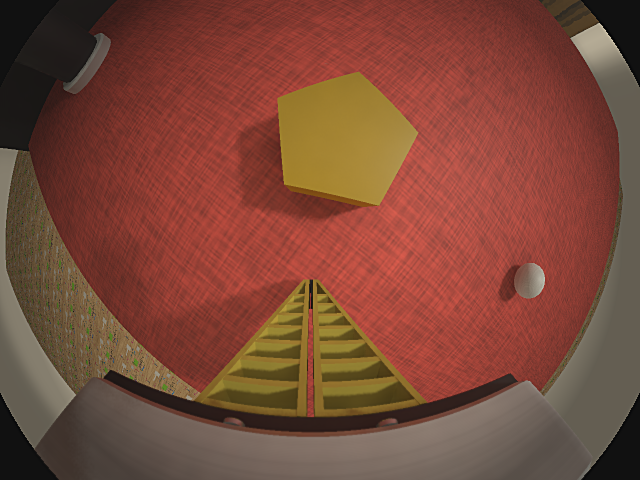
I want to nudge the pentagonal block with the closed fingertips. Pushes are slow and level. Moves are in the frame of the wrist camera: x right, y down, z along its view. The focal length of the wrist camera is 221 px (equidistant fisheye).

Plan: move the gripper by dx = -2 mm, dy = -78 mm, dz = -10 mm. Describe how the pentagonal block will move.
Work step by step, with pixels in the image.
The push goes from (311, 284) to (307, 155).
In the image, it goes mostly up.
The center of mass is at (341, 142).
The push's line passes left of the center of mass.
Pushing up, left of the center of mass, turns it clockwise.
Answer: It slides, and turns clockwise by about 15° (seen from above).

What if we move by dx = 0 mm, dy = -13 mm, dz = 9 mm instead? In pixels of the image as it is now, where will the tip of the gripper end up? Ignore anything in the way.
(311, 261)
